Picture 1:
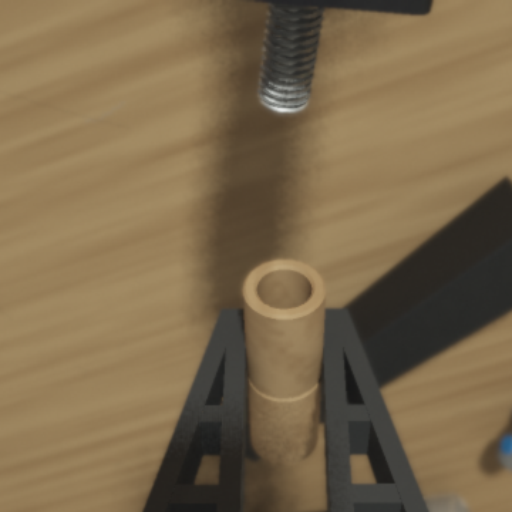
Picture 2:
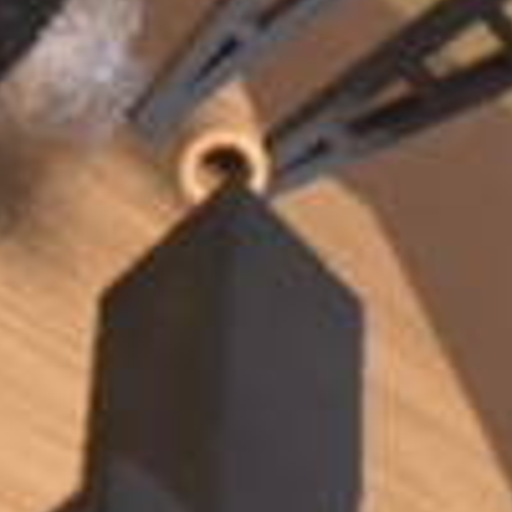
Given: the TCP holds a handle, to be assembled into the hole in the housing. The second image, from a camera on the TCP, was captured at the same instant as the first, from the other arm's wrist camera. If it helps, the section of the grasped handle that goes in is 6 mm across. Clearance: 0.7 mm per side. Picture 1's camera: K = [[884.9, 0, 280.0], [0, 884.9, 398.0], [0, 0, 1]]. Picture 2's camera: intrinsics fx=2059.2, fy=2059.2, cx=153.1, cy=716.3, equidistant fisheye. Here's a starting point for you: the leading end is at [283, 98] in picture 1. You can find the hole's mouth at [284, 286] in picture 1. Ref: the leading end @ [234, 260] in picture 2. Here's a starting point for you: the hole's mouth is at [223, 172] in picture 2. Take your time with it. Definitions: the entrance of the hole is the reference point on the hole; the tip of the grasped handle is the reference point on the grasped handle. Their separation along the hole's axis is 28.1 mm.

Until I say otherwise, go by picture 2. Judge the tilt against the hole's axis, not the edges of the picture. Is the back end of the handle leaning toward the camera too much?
Yes
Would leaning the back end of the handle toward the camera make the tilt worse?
Yes
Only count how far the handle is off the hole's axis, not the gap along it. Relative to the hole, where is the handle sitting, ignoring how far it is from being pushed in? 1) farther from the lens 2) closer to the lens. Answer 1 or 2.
1
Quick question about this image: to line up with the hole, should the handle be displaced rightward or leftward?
It should be displaced rightward.
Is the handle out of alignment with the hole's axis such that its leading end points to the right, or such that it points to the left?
right
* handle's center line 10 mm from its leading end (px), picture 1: [295, 12]
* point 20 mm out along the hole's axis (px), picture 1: [284, 166]
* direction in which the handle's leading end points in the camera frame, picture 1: [-0.13, 0.62, 0.78]
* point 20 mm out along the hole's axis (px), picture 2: [236, 227]
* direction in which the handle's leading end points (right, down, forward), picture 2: [0.05, -0.50, 0.87]
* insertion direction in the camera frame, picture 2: [-0.05, -0.57, 0.82]
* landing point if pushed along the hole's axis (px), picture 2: [215, 180]
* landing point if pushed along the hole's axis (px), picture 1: [283, 279]
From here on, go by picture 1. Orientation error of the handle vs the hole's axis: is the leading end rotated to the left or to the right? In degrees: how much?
left, 7°
